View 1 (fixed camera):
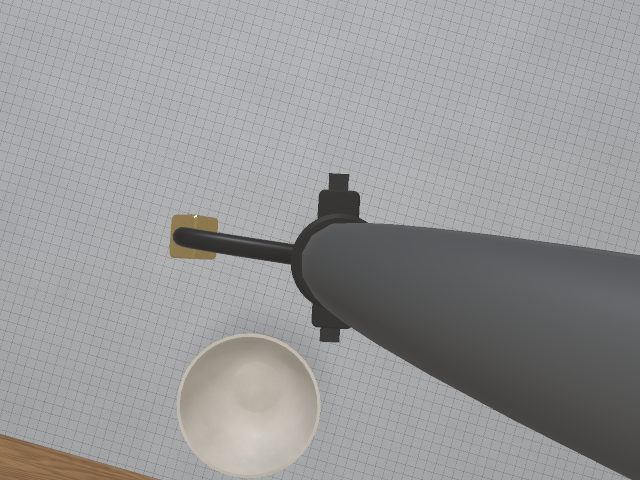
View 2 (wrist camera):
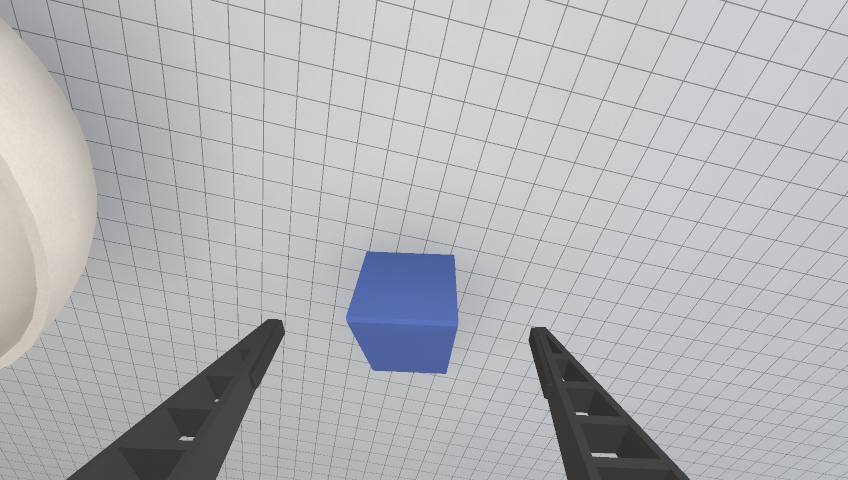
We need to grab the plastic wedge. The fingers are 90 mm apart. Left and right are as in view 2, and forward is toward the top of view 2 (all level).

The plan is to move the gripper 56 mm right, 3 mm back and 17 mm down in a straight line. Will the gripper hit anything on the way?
Yes.
